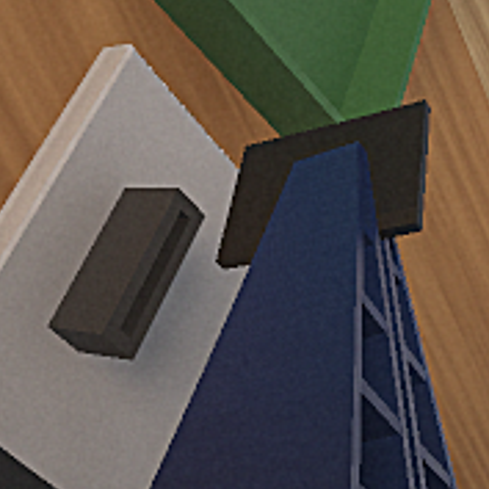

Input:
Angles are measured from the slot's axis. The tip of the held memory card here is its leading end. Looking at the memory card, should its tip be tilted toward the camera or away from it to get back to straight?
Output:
away

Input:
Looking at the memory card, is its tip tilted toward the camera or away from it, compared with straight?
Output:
toward

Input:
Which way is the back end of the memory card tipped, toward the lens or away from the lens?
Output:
Away from the lens

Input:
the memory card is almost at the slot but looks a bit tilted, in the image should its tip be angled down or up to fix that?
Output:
its tip should be angled up.

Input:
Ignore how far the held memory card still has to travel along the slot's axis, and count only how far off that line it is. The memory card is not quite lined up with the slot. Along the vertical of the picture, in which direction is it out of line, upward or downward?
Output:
Upward
